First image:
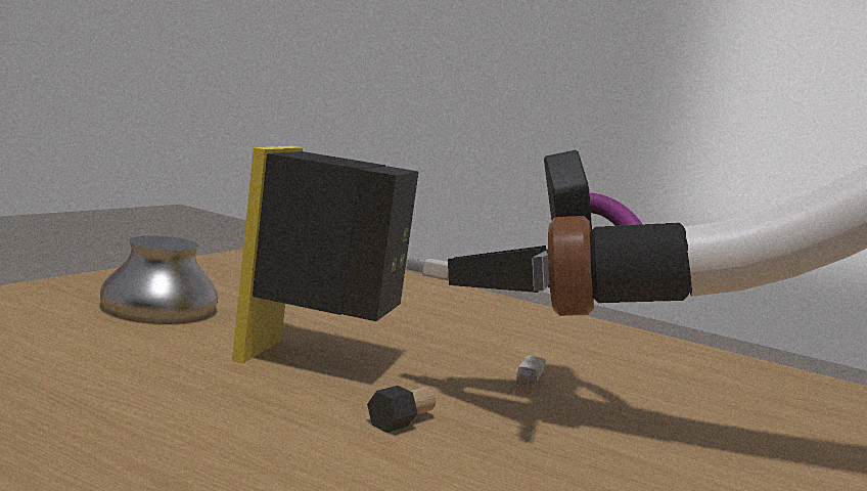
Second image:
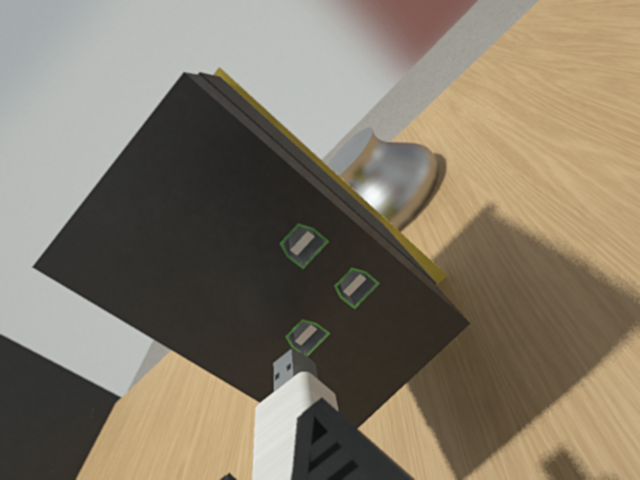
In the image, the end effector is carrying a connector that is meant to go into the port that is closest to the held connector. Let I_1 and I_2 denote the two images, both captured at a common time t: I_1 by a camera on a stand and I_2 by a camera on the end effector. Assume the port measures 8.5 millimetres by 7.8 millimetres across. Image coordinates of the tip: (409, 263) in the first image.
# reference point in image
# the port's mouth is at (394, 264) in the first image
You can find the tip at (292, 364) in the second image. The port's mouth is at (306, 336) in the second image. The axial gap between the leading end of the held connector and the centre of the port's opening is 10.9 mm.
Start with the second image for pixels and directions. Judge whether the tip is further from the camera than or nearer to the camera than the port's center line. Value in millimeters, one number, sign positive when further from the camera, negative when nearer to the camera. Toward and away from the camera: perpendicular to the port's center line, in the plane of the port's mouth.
-1

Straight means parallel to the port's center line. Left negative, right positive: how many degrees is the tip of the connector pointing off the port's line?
2°

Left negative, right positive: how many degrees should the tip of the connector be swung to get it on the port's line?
-2°

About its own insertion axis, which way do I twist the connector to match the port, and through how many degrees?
Counterclockwise, through 6 degrees.

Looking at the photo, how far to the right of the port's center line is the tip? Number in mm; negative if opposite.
-4

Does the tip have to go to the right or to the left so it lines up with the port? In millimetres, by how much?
4 mm right

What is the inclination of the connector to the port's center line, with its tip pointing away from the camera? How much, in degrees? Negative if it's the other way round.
-2
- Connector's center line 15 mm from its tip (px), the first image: (430, 267)
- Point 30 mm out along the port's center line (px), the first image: (437, 273)
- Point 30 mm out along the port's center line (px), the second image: (323, 423)
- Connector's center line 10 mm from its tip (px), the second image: (295, 394)
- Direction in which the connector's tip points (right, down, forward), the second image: [-0.11, -0.38, 0.92]
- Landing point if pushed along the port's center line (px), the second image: (289, 337)
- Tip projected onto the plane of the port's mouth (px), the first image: (393, 260)
